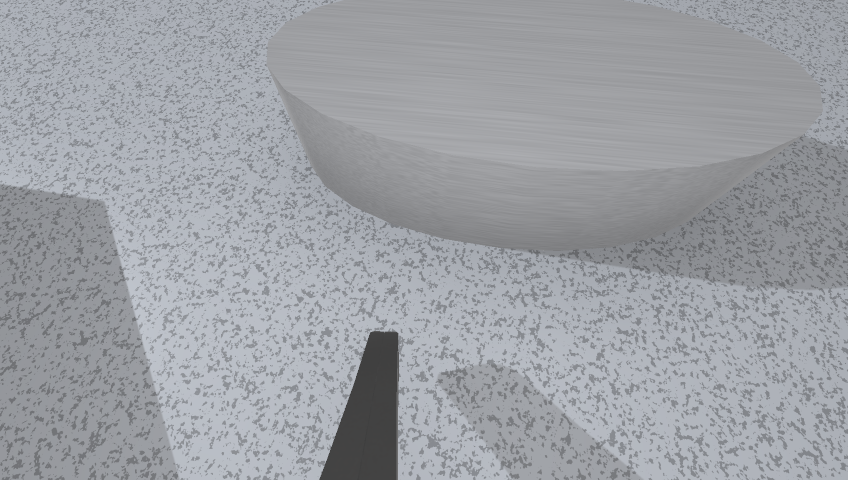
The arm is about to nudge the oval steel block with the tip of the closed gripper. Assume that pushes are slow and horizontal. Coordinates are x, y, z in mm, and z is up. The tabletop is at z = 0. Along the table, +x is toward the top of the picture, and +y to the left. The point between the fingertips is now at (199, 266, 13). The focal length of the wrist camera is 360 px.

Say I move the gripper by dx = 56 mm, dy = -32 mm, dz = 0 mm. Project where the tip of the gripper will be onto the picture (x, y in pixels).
(492, 169)

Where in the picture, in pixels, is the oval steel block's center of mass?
(515, 122)

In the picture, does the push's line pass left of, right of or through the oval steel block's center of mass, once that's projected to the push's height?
Through it

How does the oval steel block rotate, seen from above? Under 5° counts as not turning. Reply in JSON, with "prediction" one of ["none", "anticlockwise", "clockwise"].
{"prediction": "none"}
